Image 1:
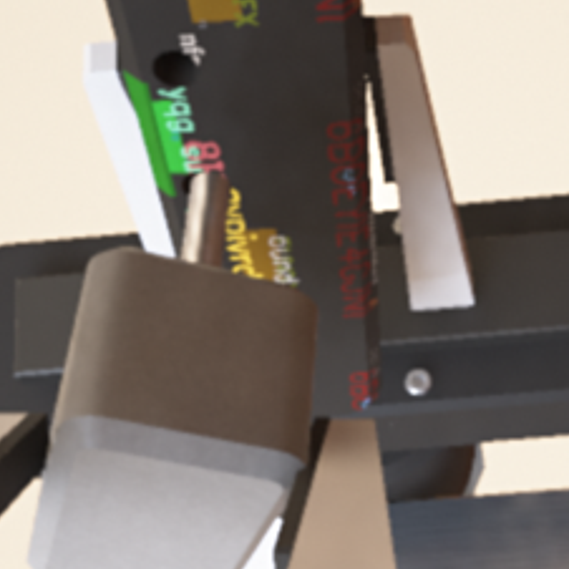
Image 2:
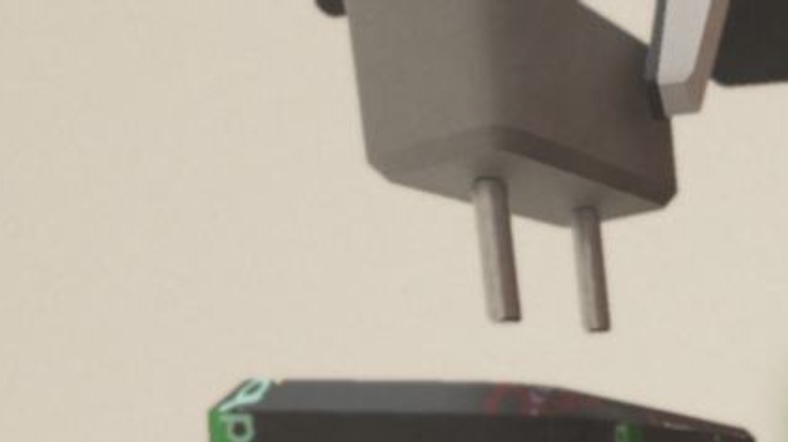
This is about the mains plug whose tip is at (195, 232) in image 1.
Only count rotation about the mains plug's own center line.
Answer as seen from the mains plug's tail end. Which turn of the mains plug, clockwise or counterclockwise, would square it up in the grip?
Counterclockwise

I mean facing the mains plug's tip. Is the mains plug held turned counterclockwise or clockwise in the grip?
Counterclockwise
